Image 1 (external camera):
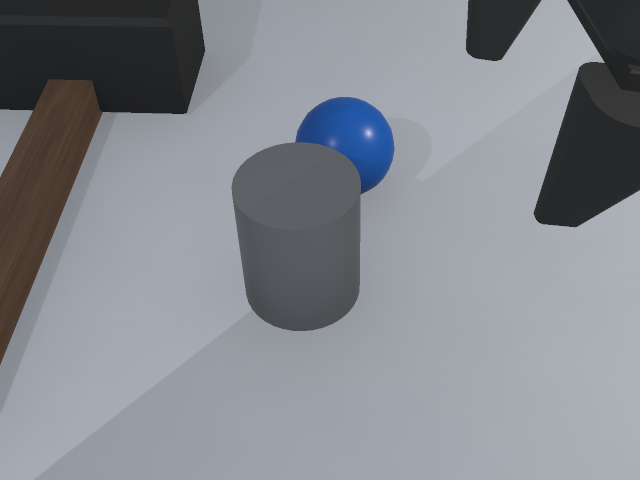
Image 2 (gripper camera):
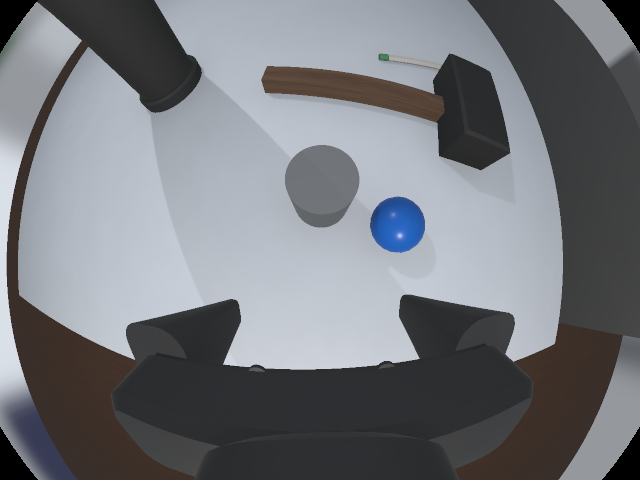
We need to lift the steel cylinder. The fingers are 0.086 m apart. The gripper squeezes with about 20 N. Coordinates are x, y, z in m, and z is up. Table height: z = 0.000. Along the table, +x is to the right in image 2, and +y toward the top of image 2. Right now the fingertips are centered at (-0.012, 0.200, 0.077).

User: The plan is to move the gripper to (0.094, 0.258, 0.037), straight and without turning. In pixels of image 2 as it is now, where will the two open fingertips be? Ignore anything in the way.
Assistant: (404, 218) and (490, 219)

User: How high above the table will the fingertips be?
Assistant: 0.037 m

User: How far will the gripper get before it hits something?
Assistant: About 0.113 m
